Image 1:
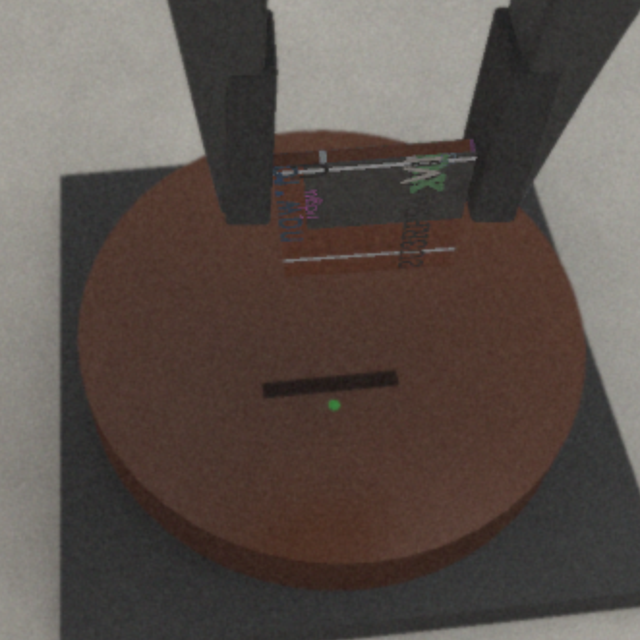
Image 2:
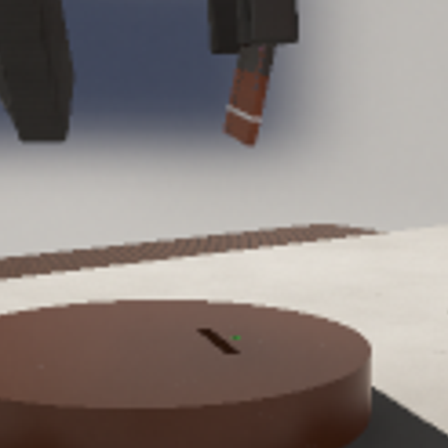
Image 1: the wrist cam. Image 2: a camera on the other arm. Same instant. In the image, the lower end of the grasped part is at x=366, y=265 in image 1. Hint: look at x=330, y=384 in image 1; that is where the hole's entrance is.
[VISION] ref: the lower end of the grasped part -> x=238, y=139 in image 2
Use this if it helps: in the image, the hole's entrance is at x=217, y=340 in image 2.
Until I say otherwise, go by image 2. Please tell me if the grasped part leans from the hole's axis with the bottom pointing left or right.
Left
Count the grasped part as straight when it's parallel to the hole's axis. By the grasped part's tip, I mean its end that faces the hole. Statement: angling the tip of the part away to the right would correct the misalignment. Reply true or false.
true
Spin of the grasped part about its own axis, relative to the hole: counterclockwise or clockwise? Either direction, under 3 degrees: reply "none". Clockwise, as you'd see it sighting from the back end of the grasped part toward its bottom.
Clockwise
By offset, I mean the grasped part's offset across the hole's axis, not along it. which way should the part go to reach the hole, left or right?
left
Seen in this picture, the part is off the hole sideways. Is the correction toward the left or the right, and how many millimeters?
Toward the left, 4 mm
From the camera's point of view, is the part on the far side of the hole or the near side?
The far side
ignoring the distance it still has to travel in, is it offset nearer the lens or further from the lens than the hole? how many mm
further from the lens, 3 mm
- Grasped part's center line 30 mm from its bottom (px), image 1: x=372, y=161
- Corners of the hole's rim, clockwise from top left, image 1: x=261, y=382, x=396, y=369, x=399, y=385, x=263, y=398
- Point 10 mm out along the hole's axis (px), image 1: x=333, y=357
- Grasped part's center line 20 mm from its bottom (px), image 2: x=256, y=51
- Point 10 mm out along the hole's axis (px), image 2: x=217, y=296
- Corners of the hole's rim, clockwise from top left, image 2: x=195, y=328, x=209, y=328, x=241, y=353, x=226, y=354
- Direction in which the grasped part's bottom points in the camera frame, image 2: [-0.20, 0.97, 0.11]
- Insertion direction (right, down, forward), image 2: [-0.01, 1.00, 0.08]
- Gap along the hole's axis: 45 mm
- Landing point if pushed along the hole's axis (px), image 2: x=236, y=337
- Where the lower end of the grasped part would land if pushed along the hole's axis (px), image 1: x=345, y=407
